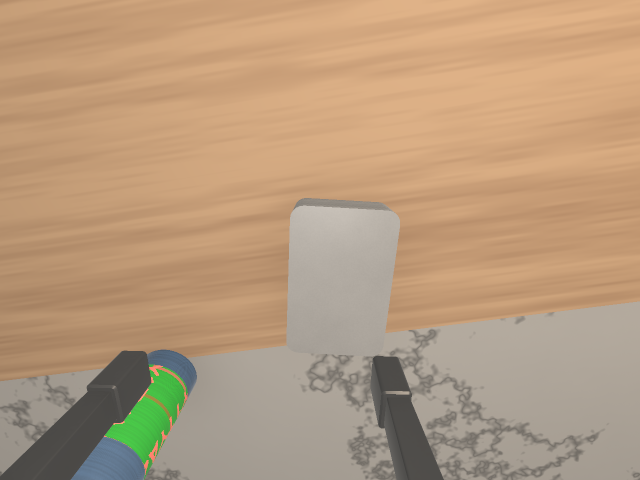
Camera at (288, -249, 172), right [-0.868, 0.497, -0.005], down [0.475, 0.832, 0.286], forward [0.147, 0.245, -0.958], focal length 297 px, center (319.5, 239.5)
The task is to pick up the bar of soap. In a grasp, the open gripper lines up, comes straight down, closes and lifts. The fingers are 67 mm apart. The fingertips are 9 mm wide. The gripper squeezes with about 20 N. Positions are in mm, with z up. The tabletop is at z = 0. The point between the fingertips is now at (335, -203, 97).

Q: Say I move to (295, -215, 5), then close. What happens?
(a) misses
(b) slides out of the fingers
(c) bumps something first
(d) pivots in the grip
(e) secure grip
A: e

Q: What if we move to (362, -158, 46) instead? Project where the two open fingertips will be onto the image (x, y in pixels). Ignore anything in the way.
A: (219, 383) and (348, 386)

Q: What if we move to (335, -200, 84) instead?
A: (177, 349) and (370, 353)
